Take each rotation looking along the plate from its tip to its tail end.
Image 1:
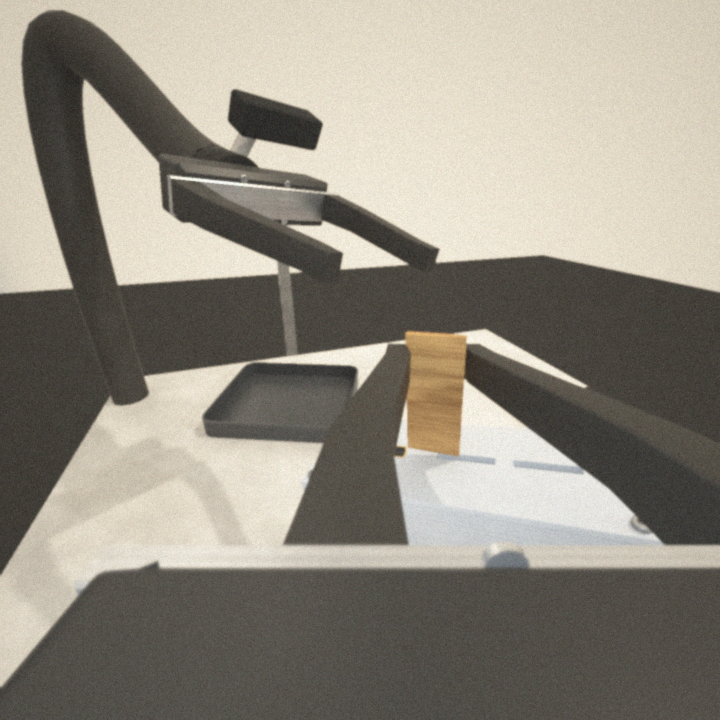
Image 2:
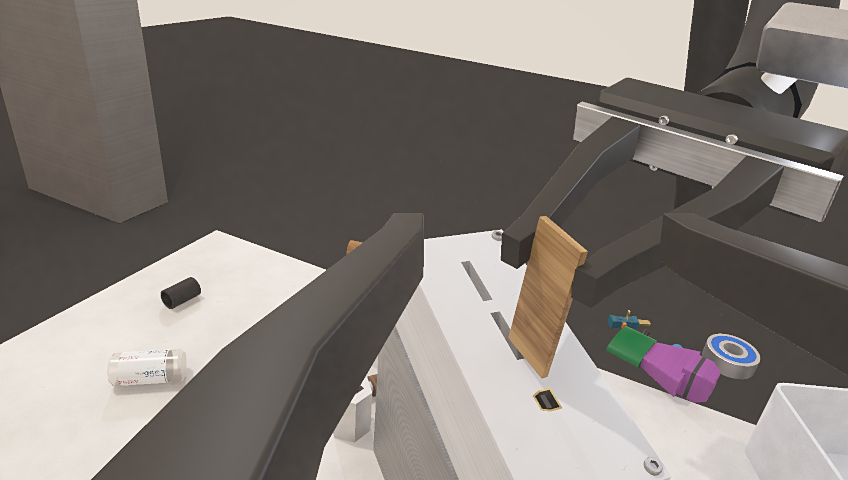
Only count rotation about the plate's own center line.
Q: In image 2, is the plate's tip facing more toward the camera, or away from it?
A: away
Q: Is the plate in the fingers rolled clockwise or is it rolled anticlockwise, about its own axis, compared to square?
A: anticlockwise
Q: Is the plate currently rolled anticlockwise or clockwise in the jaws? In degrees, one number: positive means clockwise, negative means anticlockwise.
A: -20
